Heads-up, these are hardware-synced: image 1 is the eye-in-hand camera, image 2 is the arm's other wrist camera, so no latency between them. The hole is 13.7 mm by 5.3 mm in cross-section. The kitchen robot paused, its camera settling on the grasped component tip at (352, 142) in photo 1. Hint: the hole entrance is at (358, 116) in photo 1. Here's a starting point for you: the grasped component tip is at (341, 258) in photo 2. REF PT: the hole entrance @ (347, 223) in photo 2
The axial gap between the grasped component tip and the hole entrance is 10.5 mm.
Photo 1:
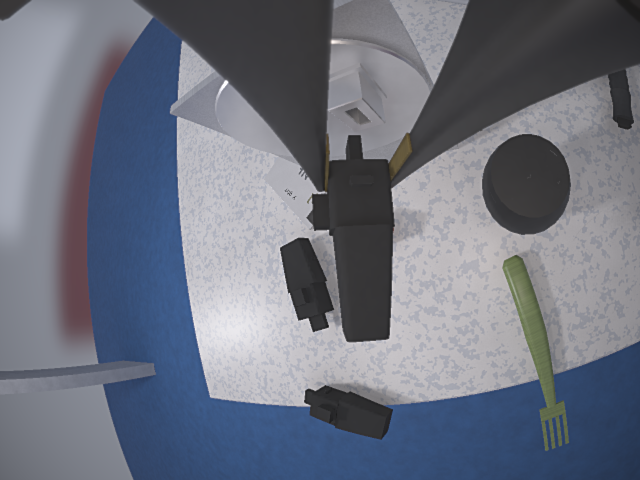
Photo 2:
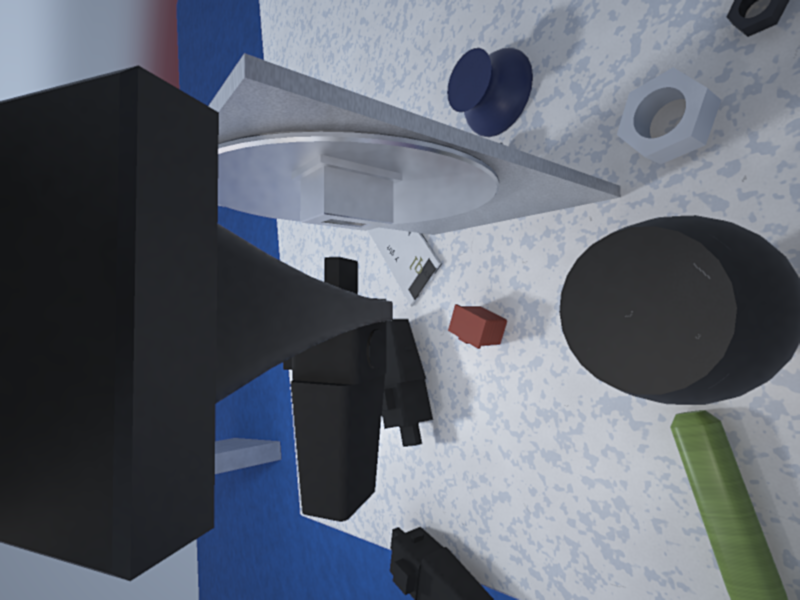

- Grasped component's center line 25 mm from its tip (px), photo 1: (357, 201)
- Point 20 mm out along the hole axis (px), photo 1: (363, 161)
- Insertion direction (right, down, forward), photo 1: [-0.05, -0.99, 0.13]
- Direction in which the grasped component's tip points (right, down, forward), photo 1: [-0.04, -0.99, 0.13]
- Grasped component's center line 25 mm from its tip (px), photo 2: (341, 338)
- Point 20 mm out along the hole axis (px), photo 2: (347, 288)
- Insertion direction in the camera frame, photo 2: [0.00, -1.00, 0.02]
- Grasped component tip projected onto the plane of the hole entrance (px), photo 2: (341, 225)
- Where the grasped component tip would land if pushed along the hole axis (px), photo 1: (350, 119)
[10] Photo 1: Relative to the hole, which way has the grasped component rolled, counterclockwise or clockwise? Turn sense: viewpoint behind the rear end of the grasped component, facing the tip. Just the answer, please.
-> Clockwise
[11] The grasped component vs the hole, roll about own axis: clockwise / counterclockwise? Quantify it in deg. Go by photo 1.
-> Clockwise, 33°
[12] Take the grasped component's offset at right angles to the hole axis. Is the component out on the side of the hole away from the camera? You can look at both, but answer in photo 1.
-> Yes
